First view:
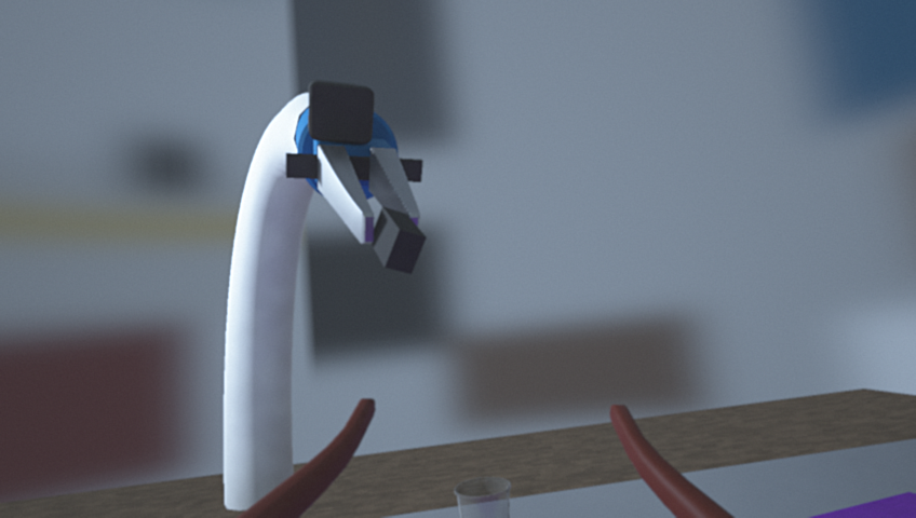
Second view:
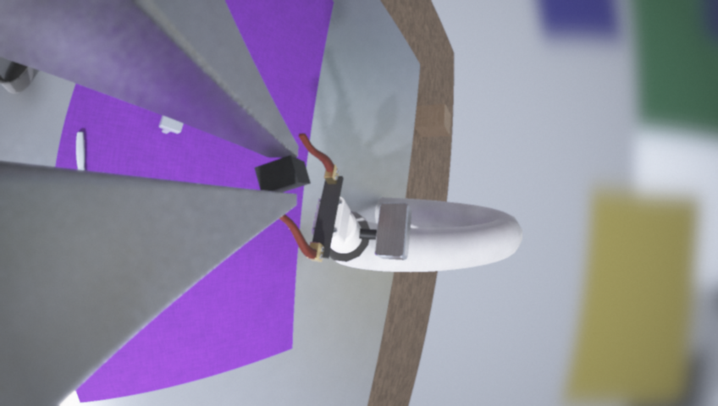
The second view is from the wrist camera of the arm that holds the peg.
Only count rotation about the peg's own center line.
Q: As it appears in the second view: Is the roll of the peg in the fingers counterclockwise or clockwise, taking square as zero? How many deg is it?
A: counterclockwise, 17°

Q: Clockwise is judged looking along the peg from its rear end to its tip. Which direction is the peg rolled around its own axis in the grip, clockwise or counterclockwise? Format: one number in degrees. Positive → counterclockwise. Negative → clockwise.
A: 17

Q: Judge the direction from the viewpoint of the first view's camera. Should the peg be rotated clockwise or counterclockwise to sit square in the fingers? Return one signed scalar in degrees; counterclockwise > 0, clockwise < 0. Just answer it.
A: 17
